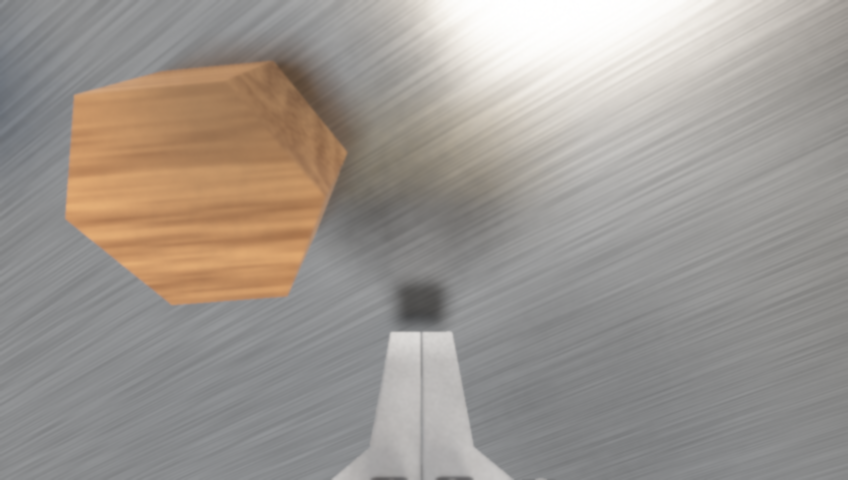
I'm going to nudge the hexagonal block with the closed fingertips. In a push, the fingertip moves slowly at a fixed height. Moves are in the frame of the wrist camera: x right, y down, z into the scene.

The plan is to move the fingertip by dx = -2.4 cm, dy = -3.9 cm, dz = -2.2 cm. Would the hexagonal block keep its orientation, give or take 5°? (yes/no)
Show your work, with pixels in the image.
The push goes from [421, 356] to [308, 199].
In the image, it goes mostly up.
The center of mass is at [223, 181]. Projected to the push's height, it's at [226, 178].
The push's line passes right of the center of mass.
Pushing up, right of the center of mass, turns it counterclockwise.
Answer: no
